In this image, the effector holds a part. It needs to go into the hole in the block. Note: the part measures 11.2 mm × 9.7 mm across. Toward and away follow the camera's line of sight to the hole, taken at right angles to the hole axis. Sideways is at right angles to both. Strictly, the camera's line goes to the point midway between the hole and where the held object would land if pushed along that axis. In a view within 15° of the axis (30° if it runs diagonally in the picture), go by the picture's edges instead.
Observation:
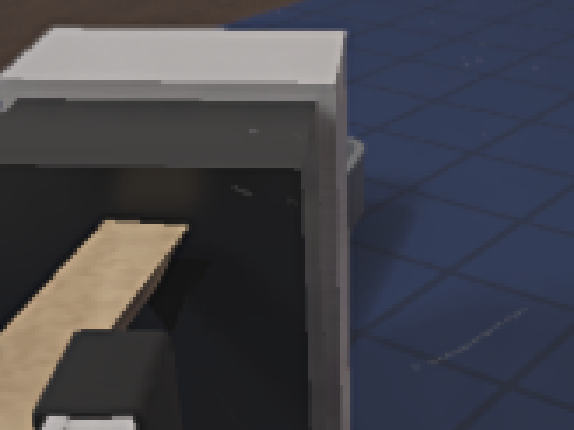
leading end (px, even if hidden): (151, 243)
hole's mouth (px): (165, 284)
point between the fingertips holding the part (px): (33, 390)
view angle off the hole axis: 29.6 degrees
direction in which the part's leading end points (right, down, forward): [0.16, -0.53, 0.83]
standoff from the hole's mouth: 1.8 mm
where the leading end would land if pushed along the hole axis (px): (154, 237)
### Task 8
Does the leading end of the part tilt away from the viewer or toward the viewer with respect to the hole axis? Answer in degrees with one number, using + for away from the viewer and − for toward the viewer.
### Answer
-3.7
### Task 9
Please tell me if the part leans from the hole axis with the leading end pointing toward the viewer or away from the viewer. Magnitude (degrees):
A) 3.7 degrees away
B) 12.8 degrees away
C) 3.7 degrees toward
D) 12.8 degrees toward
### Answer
C
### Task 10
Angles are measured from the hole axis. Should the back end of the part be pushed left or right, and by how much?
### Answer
Right, 7.1°
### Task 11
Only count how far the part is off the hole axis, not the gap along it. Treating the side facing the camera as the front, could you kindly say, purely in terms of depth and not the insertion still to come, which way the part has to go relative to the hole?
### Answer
Toward the back
